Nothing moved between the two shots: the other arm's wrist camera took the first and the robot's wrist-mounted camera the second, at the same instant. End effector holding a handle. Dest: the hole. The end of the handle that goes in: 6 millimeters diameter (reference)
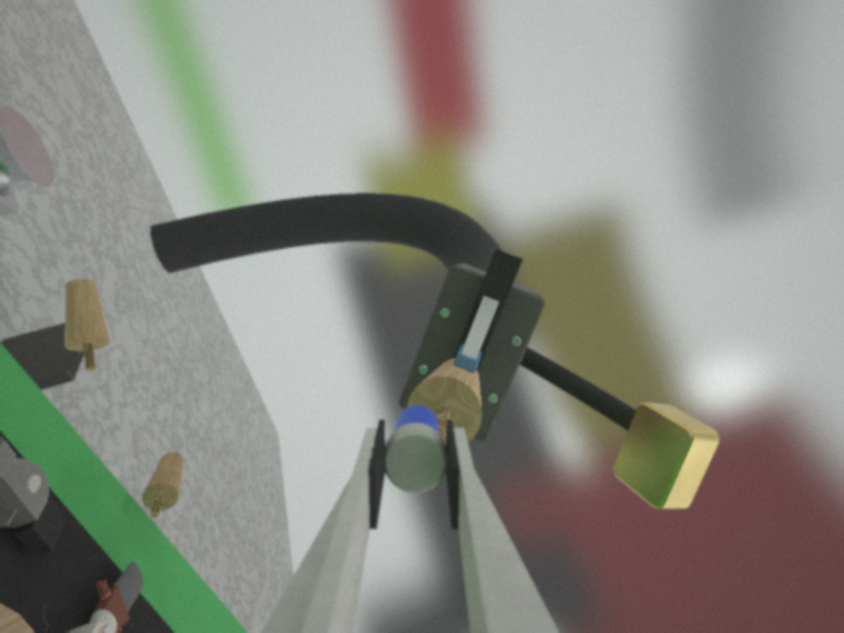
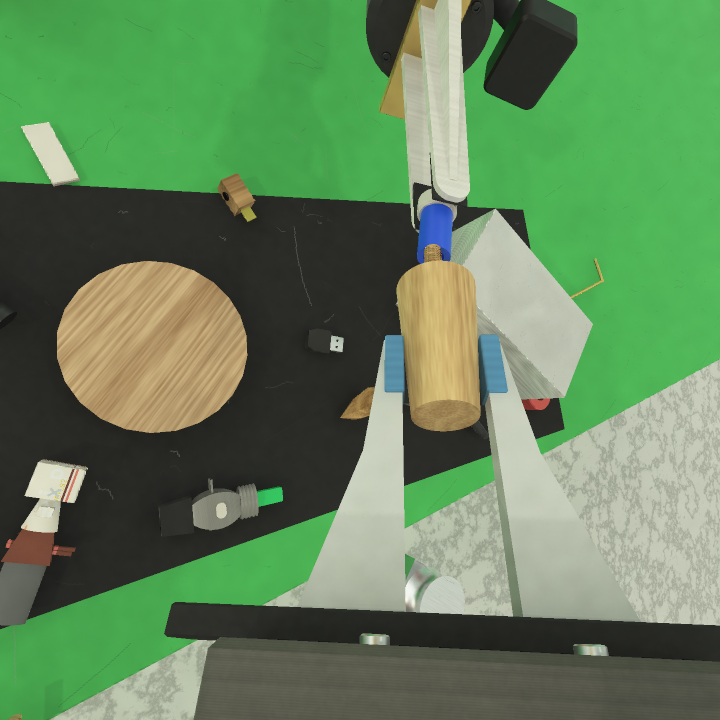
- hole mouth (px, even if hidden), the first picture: [416, 426]
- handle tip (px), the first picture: [435, 433]
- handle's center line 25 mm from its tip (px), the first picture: [445, 408]
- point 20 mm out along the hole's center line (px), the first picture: [417, 407]
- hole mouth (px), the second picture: [433, 257]
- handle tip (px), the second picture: [432, 249]
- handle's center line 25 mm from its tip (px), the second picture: [436, 302]
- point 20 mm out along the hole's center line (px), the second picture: [430, 302]
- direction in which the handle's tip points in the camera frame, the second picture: [0.04, -0.82, 0.57]
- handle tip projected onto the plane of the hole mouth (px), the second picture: [432, 245]
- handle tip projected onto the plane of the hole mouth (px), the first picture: [435, 435]

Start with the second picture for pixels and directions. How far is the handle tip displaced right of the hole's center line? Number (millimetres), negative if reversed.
-0.7

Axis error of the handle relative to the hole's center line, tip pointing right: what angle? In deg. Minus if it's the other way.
-6

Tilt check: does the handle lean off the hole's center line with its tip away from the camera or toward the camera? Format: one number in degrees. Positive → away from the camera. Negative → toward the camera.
+9

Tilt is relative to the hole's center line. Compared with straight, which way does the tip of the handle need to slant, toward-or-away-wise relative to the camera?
Toward the camera

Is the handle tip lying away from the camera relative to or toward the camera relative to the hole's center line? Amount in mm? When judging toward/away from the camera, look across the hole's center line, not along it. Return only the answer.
6.3 mm toward

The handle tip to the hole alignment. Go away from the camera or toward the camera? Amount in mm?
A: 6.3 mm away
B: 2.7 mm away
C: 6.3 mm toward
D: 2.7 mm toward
A
